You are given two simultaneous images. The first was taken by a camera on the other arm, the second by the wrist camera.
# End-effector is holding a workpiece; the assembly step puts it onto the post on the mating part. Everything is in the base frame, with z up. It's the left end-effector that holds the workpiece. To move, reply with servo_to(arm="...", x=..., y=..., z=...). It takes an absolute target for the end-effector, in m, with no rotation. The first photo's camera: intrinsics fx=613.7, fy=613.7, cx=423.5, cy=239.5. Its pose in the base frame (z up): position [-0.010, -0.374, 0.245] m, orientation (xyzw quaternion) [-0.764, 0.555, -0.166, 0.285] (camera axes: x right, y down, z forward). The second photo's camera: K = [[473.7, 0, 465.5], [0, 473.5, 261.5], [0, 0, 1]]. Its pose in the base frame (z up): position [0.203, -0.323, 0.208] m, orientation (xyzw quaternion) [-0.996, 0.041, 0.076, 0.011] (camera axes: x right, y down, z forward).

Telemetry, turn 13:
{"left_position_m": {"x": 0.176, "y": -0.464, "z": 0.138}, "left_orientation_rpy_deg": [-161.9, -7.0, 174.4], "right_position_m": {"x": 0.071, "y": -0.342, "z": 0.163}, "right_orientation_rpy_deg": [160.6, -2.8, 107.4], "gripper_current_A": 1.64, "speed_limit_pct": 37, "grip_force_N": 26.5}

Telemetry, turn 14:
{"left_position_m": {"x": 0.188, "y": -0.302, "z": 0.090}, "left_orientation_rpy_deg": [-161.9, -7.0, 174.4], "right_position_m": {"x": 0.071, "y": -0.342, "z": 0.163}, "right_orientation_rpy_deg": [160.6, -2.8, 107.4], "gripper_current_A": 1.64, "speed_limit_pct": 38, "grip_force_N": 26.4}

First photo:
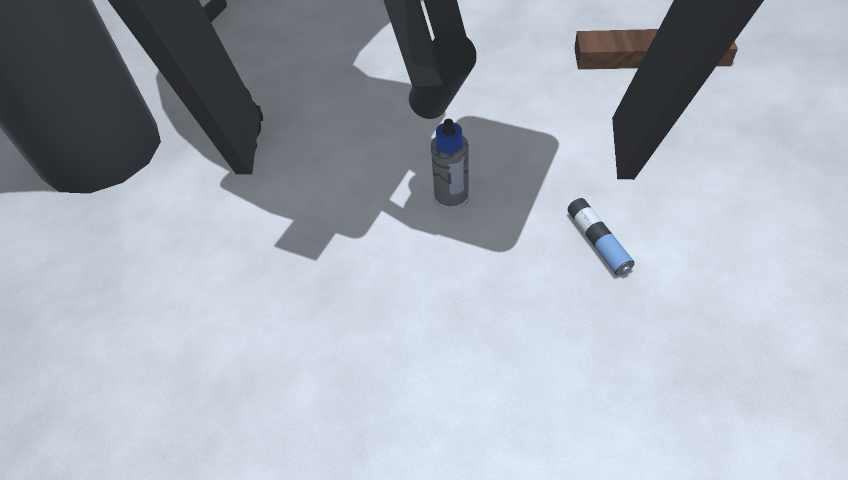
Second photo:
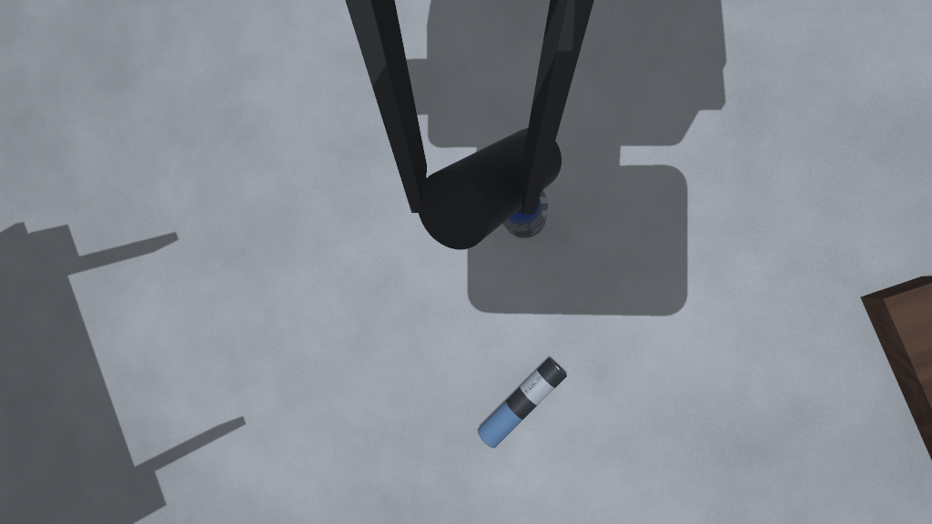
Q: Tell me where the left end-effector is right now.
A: {"x": 0.188, "y": -0.302, "z": 0.090}
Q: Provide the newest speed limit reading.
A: 38%
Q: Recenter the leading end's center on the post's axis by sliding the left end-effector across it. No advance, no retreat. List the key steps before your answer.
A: Now at {"x": 0.188, "y": -0.302, "z": 0.090}
Move by {"x": -0.005, "y": -0.011, "z": 0.000}
x: 0.188 - 0.005 = 0.183
y: -0.302 - 0.011 = -0.313
z: 0.090 + 0.000 = 0.090
Answer: servo_to(arm="left", x=0.183, y=-0.313, z=0.090)
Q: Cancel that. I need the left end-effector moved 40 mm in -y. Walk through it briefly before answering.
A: Now at {"x": 0.188, "y": -0.302, "z": 0.090}
Move by {"x": 0.000, "y": -0.040, "z": 0.000}
x: 0.188 + 0.000 = 0.188
y: -0.302 - 0.040 = -0.342
z: 0.090 + 0.000 = 0.090
Answer: servo_to(arm="left", x=0.188, y=-0.342, z=0.090)
